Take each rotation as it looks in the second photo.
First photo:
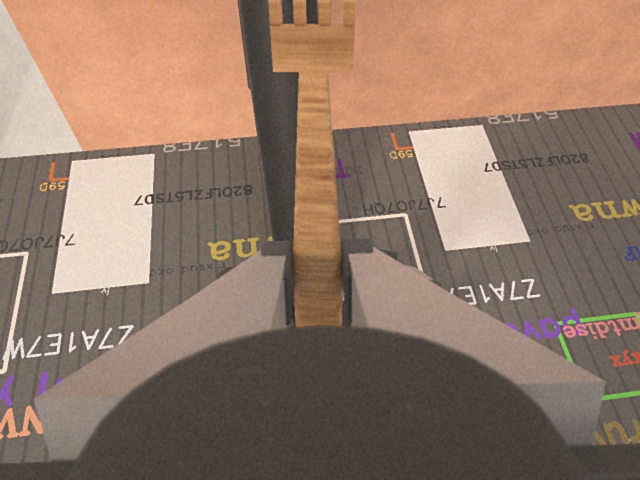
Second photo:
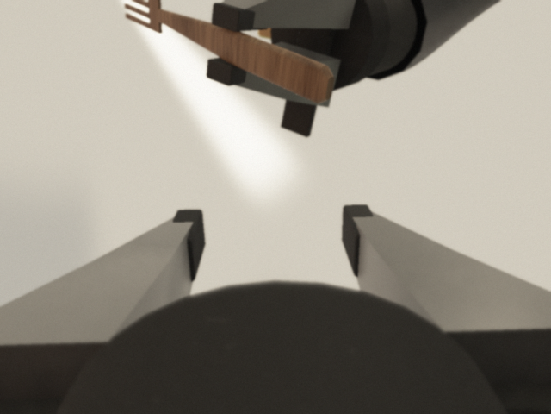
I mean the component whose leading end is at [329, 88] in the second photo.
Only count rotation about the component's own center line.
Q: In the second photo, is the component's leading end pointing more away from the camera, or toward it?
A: toward
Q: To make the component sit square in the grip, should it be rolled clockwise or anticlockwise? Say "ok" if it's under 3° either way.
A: clockwise
